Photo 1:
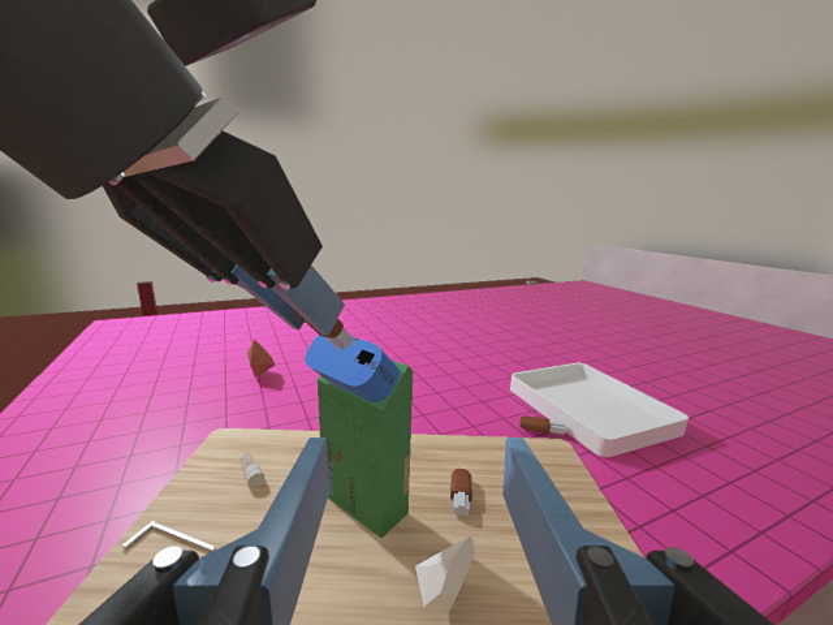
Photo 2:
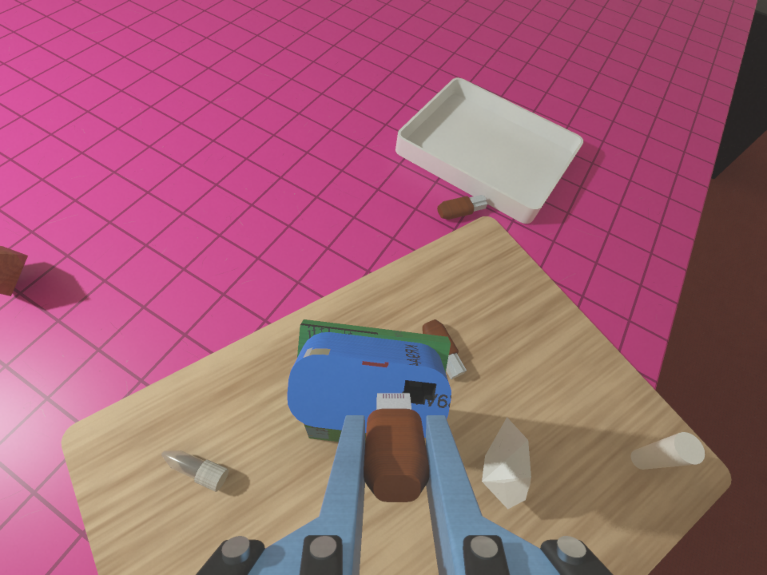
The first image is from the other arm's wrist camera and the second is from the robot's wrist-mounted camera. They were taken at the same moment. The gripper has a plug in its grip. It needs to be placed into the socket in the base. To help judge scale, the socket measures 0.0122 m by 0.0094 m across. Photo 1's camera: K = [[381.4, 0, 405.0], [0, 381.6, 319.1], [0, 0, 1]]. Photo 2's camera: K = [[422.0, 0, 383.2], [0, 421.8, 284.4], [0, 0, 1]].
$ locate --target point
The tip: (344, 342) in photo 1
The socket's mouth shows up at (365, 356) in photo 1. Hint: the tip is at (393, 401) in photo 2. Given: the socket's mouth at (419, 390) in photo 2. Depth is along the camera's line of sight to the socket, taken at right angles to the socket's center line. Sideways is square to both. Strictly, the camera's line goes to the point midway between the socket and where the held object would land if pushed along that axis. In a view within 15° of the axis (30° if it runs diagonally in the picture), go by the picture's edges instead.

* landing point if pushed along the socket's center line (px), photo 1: (354, 351)
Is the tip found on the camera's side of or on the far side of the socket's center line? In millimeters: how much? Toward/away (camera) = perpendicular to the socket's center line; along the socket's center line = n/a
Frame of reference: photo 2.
2.9 mm to the camera's side
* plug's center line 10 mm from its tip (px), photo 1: (336, 333)
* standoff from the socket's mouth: 11.9 mm
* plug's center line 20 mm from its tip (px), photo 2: (394, 432)
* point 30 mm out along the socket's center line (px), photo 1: (340, 331)
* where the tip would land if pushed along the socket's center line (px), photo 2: (392, 386)
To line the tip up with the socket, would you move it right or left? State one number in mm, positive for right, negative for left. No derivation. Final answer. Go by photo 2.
10.2
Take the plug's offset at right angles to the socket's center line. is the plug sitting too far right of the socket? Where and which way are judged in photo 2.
no
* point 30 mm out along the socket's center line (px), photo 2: (427, 434)
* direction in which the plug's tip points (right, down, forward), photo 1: [0.41, 0.55, 0.72]
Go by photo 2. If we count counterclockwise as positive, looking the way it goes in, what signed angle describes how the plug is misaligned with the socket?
7°
